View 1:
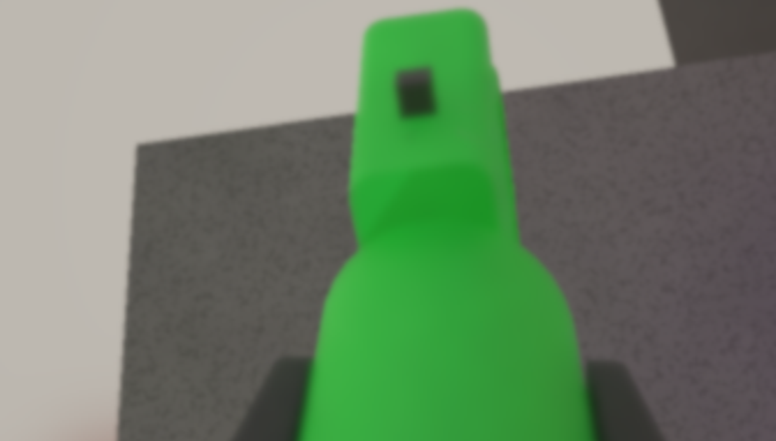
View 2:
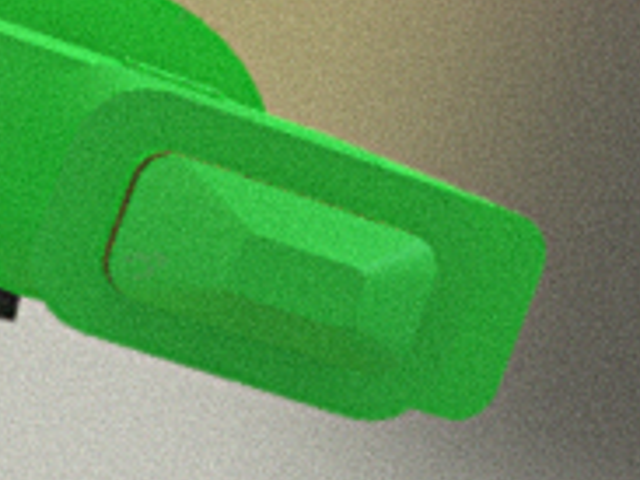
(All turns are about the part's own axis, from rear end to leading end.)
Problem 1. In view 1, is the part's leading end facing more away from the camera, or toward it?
away
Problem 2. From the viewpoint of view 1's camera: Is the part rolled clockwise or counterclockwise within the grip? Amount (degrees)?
8° counterclockwise
